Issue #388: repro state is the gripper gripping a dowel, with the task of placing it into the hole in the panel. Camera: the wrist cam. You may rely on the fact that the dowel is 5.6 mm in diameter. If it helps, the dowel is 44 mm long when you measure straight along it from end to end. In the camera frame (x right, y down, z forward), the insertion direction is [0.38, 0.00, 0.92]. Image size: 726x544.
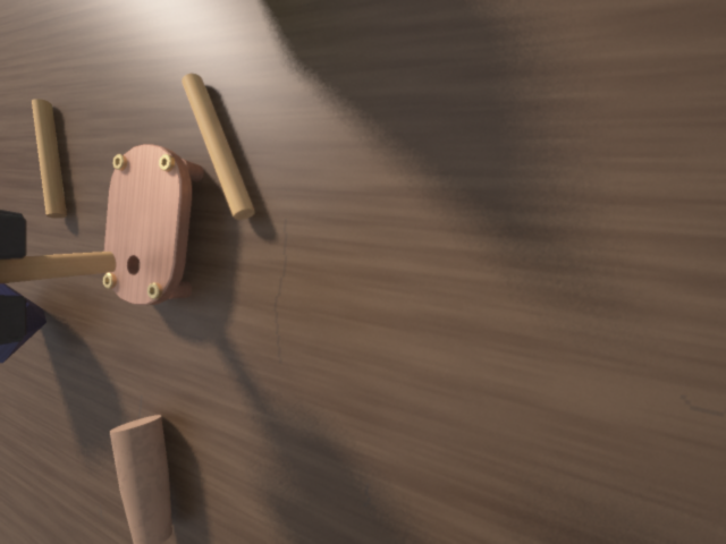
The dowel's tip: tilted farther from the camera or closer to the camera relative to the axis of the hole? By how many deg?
7 degrees closer
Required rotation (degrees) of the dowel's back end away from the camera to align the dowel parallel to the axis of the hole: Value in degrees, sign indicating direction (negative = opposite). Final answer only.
-7
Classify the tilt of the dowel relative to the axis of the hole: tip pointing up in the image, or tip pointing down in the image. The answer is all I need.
up
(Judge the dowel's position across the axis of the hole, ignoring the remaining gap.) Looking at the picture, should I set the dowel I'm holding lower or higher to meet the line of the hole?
lower
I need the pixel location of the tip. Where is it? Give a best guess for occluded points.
[110, 261]
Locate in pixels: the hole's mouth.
[133, 265]
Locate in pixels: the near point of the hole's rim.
[140, 265]
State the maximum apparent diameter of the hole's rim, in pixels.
20
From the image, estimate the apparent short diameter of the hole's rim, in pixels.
13
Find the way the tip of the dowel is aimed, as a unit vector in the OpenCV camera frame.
[0.50, -0.13, 0.86]
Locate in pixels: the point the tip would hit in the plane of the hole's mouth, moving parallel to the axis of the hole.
[136, 262]
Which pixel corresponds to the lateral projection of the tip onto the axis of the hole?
[108, 264]
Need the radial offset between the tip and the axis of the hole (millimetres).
1
